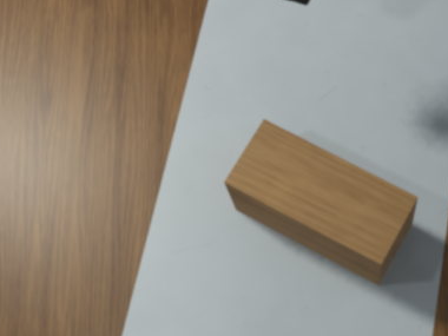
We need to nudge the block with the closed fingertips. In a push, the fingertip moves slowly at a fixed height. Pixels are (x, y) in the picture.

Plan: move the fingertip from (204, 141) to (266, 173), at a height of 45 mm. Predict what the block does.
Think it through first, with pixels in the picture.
In the picture, it goes mostly right.
The center of mass is at (322, 203). Projected to the push's height, it's at (321, 199).
The push's line passes through the center of mass.
Pushing right, through the center of mass, slides it with almost no turn.
Answer: It slides along with almost no turn.
